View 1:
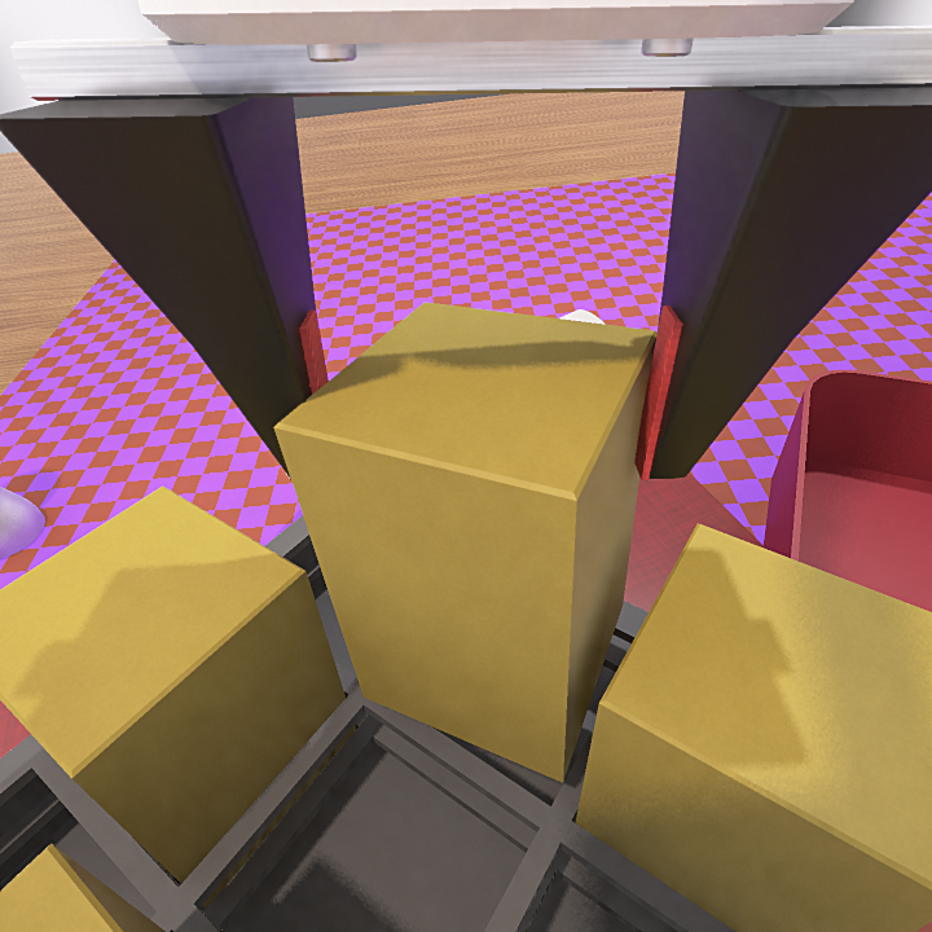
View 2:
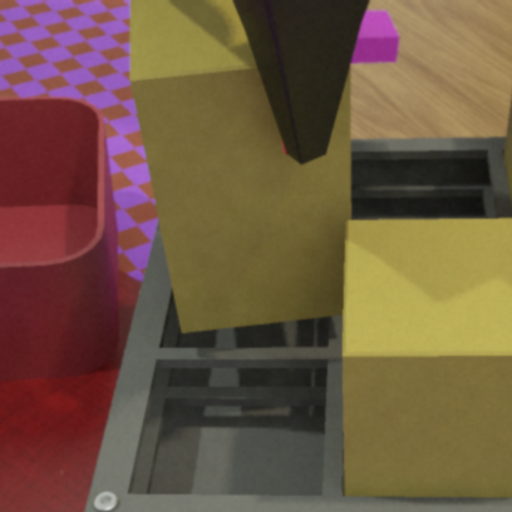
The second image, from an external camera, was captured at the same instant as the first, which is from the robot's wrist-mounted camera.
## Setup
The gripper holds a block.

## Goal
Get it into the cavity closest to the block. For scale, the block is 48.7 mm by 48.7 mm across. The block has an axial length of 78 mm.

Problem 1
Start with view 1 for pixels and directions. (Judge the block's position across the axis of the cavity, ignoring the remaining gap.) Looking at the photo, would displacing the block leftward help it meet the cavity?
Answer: No

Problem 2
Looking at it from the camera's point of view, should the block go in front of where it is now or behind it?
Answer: behind

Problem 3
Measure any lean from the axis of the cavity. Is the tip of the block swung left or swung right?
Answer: It's swung right.

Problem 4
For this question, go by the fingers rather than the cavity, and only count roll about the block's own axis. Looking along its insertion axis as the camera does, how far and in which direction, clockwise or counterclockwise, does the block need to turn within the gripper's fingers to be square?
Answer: It needs to turn 26° counterclockwise in the fingers.

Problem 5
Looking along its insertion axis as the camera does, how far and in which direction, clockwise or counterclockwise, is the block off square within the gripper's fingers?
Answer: It's 26° clockwise off square in the fingers.

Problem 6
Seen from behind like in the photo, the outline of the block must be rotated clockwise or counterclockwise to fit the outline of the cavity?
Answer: clockwise

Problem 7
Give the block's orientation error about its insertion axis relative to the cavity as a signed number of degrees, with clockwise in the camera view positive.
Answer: -9°

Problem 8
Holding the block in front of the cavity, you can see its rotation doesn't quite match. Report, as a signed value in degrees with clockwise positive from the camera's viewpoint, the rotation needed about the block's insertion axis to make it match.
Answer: +9 degrees
